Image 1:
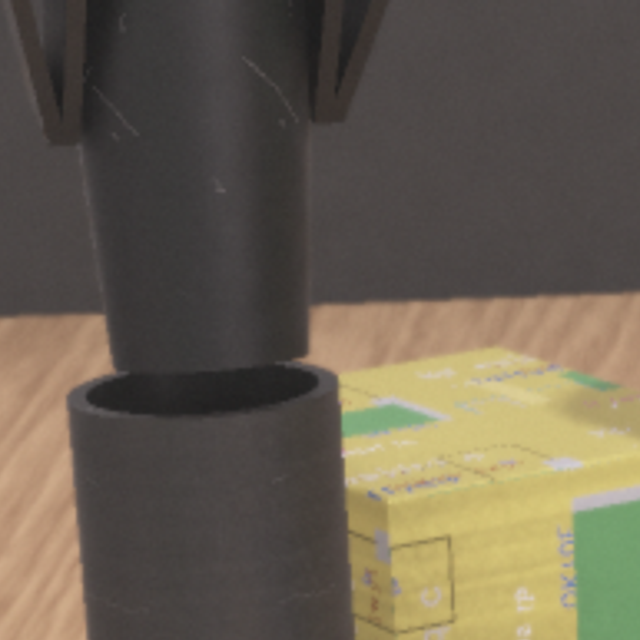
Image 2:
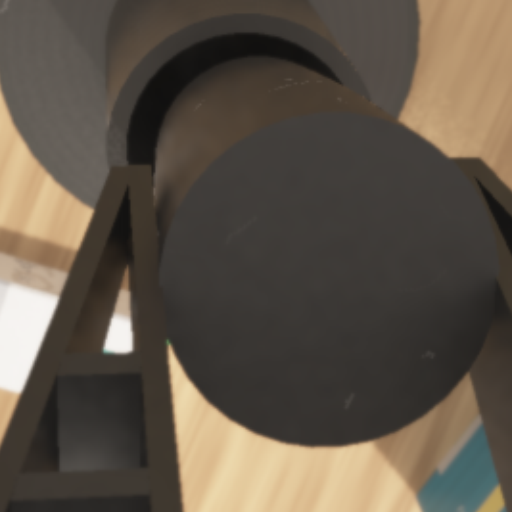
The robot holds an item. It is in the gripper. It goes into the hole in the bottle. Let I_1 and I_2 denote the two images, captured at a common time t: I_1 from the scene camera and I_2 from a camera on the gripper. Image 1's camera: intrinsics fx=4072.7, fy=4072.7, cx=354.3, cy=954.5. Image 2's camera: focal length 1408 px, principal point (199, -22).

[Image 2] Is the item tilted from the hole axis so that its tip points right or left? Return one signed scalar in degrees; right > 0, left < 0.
-3
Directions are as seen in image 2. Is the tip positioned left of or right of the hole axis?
right
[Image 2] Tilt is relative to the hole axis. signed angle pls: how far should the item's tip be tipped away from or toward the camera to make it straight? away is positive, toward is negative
-5°
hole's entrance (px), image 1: (202, 388)
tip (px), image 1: (211, 360)
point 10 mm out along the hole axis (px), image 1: (195, 292)
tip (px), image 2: (256, 156)
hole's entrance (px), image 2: (243, 146)
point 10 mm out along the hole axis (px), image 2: (253, 178)
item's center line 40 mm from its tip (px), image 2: (326, 275)
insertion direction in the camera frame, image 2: [-0.07, -0.19, 0.98]
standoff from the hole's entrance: 2.8 mm
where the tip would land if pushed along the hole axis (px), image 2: (253, 147)
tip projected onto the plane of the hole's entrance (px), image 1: (213, 387)
